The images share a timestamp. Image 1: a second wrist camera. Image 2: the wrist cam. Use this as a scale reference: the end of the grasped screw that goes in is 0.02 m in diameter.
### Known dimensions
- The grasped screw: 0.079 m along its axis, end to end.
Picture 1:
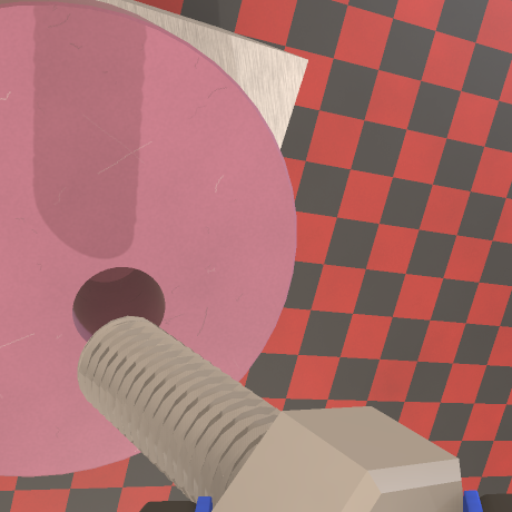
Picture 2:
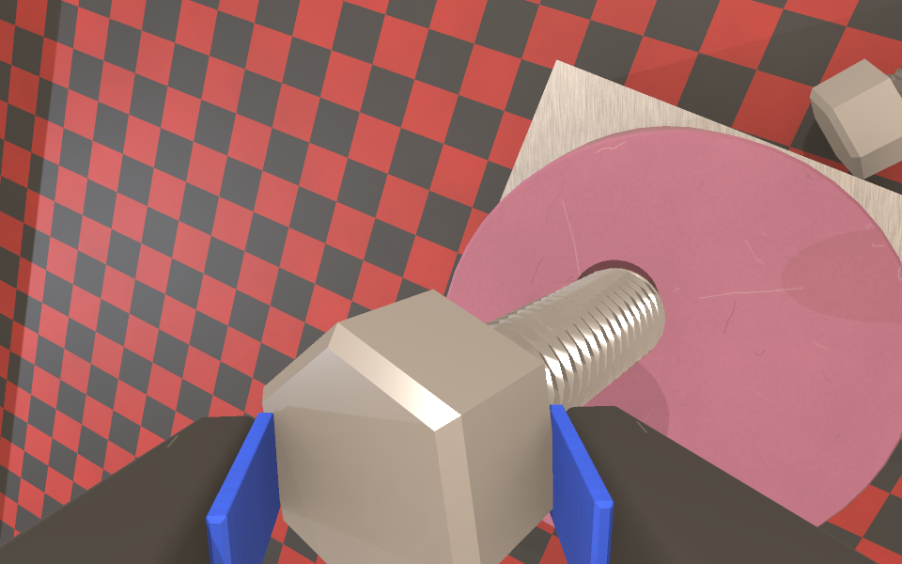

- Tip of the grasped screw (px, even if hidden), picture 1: [121, 360]
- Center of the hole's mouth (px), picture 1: [119, 309]
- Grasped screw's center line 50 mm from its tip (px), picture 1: [264, 479]
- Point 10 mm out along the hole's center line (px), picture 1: [123, 328]
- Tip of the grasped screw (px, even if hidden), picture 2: [620, 313]
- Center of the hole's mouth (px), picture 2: [614, 302]
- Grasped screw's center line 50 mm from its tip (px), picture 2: [488, 394]
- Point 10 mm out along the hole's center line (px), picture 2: [613, 314]
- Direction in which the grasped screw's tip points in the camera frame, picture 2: [0.58, -0.20, 0.79]
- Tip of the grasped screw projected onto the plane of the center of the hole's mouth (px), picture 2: [621, 290]
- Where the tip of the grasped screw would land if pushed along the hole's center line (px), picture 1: [114, 322]

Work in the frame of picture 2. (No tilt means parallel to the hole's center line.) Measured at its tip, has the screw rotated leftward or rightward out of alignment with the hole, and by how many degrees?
Rightward, 21°

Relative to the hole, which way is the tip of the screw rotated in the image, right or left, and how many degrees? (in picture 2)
Right, 21 degrees

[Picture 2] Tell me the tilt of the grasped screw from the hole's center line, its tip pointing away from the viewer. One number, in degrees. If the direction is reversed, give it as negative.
-1

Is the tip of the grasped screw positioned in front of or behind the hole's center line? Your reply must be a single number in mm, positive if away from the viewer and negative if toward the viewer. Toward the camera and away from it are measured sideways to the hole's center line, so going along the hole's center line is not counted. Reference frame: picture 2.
-3

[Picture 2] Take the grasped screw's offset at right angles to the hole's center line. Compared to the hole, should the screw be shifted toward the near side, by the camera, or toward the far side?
Toward the far side, 3 mm.

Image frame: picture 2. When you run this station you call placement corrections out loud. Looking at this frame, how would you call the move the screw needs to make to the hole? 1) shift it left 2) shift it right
1

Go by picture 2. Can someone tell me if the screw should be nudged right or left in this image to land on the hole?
It should be nudged left.
